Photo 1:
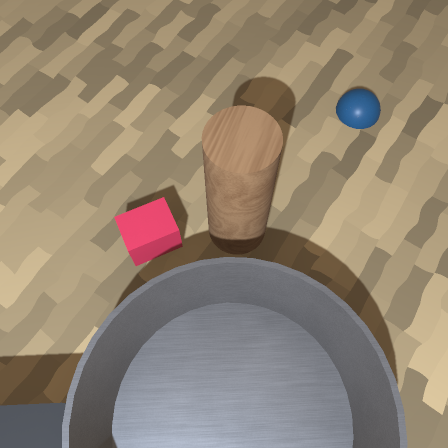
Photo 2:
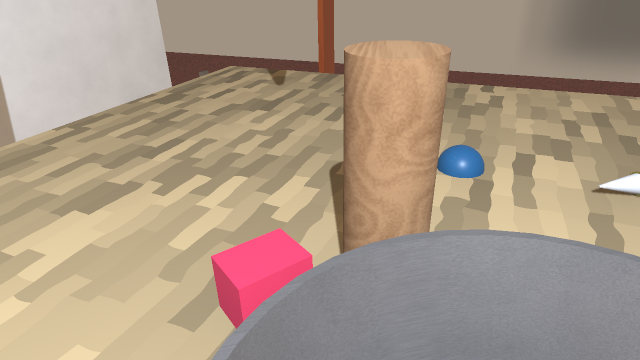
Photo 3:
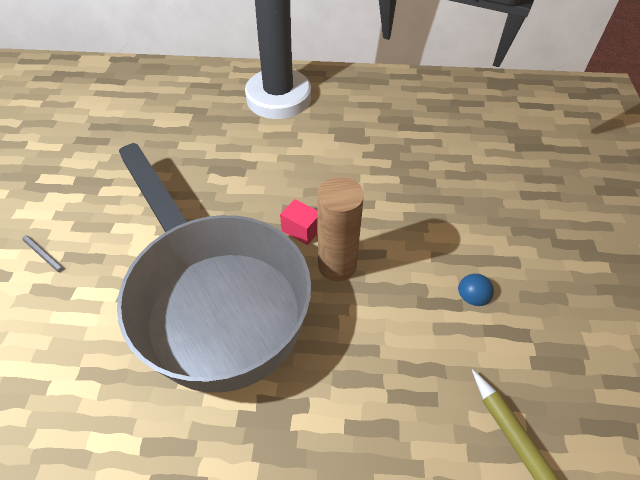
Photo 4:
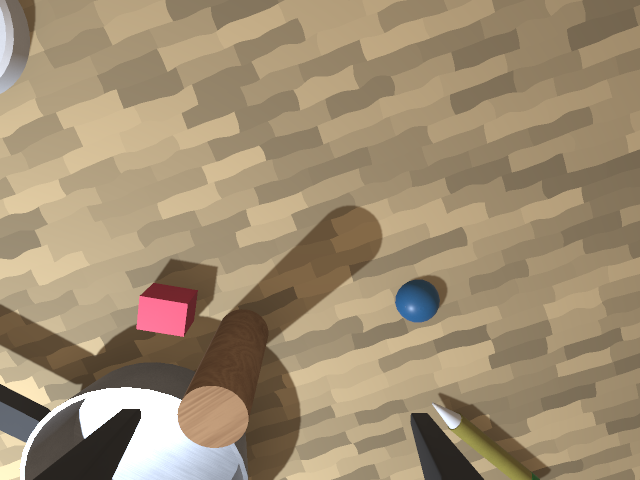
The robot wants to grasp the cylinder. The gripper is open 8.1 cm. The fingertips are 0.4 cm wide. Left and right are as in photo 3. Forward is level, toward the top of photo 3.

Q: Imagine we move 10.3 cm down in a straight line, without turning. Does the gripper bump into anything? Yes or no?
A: No
